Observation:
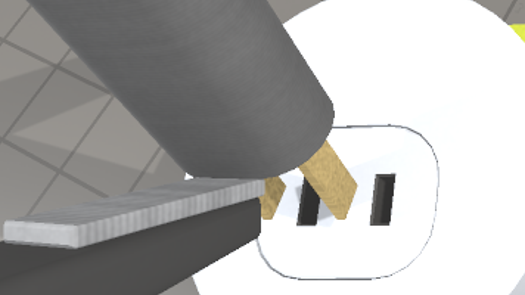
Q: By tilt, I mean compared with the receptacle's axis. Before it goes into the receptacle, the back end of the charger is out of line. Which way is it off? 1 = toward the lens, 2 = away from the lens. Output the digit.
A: 2

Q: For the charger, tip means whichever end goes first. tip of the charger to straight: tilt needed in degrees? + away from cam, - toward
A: +9°

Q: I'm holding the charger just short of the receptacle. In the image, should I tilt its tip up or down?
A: Up

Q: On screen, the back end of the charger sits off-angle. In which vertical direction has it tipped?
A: Up

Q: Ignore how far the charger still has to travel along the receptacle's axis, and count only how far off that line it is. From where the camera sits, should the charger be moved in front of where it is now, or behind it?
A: in front

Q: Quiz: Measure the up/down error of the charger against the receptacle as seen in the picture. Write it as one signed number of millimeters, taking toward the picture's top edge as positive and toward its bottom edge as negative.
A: -2 mm

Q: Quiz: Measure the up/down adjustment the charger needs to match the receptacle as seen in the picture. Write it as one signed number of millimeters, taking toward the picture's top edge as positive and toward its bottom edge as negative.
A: +2 mm

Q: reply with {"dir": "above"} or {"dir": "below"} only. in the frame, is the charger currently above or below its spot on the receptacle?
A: {"dir": "below"}
